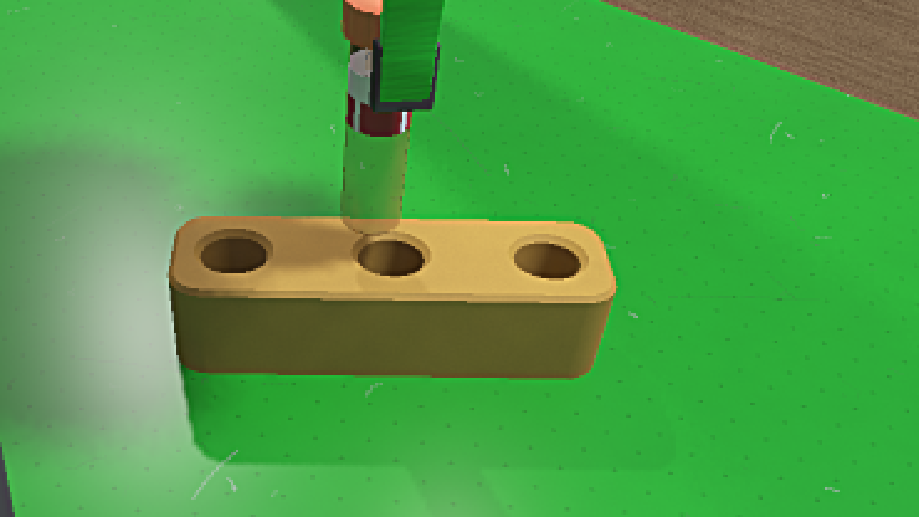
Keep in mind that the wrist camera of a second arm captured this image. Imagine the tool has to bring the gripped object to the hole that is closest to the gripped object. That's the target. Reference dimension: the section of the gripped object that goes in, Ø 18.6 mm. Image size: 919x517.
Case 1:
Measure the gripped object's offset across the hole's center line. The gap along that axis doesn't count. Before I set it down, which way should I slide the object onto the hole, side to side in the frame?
Right
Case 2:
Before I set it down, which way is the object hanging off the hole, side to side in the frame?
Left
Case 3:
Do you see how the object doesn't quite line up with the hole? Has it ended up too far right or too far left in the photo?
It's ended up too far left.
